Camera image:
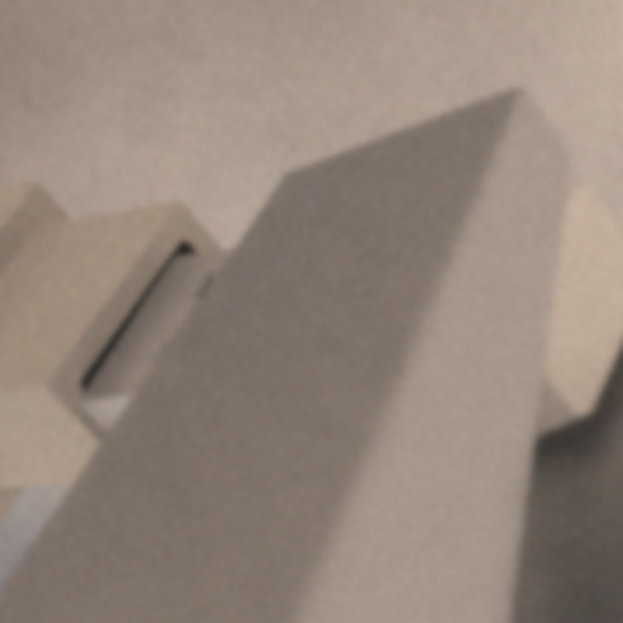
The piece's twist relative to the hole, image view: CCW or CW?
CCW
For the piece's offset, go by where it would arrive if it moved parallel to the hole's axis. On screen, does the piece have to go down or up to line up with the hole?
Up
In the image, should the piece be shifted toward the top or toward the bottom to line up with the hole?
Toward the top
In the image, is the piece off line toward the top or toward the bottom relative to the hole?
Toward the bottom
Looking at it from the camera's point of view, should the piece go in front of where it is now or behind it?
behind
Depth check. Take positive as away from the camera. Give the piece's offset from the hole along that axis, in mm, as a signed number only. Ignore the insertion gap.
-1.0
